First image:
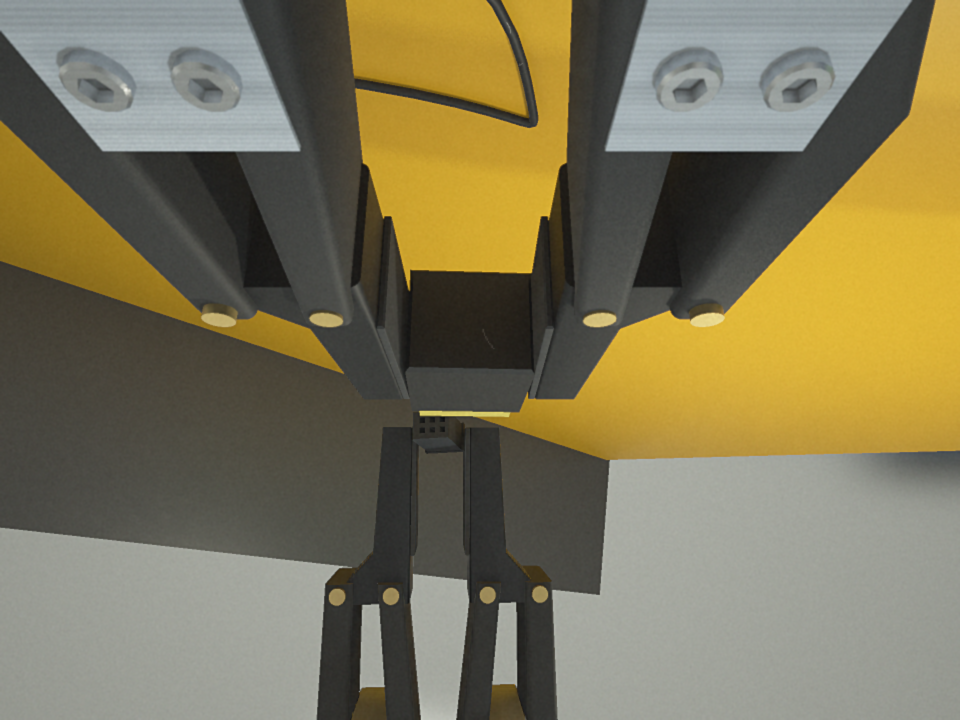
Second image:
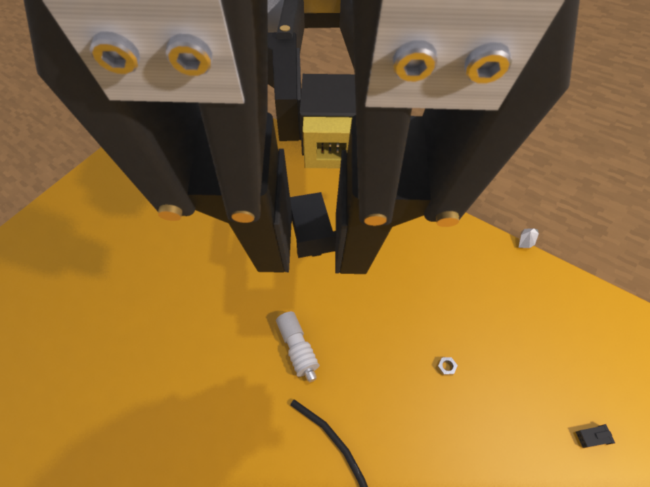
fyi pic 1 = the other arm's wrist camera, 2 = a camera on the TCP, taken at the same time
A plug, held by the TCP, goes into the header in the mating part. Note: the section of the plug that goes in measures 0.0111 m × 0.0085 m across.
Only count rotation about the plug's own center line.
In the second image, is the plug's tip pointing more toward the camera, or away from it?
away
